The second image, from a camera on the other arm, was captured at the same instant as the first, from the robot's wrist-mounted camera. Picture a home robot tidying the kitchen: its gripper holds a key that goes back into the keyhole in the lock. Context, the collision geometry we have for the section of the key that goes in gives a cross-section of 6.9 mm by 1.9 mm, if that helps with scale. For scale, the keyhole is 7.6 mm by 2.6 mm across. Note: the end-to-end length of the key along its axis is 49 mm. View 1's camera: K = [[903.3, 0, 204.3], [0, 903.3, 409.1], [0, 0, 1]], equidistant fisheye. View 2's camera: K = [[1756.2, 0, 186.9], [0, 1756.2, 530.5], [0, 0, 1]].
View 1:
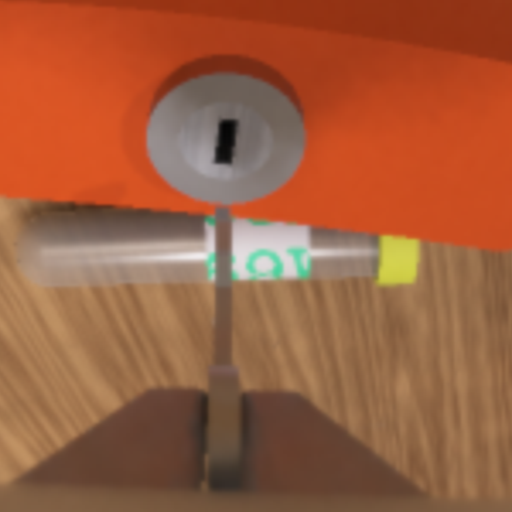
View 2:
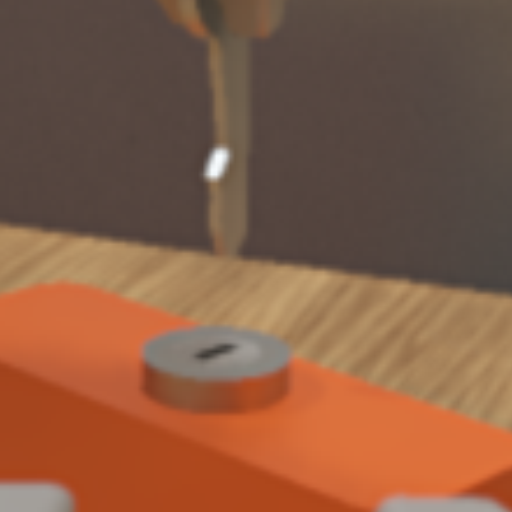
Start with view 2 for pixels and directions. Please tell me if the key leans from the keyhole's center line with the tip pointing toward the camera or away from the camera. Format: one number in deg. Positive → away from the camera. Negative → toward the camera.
-0.5

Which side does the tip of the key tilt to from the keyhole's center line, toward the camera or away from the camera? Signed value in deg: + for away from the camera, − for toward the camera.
-0.5

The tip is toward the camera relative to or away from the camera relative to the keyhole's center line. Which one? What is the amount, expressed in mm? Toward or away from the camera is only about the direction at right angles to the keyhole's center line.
away, 1 mm

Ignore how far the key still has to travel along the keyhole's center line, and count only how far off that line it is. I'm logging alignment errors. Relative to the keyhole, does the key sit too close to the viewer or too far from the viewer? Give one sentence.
It sits too far from the viewer.

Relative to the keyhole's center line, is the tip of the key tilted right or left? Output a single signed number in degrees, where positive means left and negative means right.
-0.5

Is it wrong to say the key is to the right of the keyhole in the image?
No

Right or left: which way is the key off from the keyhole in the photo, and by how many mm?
Right, 1 mm
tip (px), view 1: (223, 212)
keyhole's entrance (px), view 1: (225, 141)
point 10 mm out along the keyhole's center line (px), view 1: (224, 184)
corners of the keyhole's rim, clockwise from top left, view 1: (219, 118), (238, 120), (231, 164), (213, 162)
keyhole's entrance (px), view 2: (216, 351)
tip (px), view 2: (226, 256)
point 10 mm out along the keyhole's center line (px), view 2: (217, 286)
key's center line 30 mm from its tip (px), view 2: (228, 42)
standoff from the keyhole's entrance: 14 mm
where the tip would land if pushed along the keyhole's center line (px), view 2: (223, 349)
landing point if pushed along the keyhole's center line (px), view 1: (224, 151)
